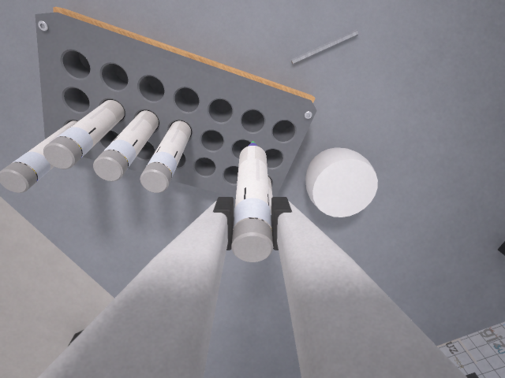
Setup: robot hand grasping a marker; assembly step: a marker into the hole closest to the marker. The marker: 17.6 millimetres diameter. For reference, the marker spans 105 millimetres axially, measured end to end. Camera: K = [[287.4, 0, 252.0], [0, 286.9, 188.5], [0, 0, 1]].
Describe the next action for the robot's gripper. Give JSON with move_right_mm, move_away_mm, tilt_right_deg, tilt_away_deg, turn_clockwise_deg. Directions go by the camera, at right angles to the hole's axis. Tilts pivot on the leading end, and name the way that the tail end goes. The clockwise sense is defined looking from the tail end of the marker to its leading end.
{"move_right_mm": 0.0, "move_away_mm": 0.0, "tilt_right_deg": 0, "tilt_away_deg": 0, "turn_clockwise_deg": 0}
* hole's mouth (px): (252, 121)
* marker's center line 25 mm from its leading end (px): (252, 158)
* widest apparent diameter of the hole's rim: 23 px
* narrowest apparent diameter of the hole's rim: 22 px
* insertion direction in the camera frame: [0.00, -0.56, 0.83]
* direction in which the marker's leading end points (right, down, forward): [0.00, -0.56, 0.83]
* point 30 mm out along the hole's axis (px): (253, 136)
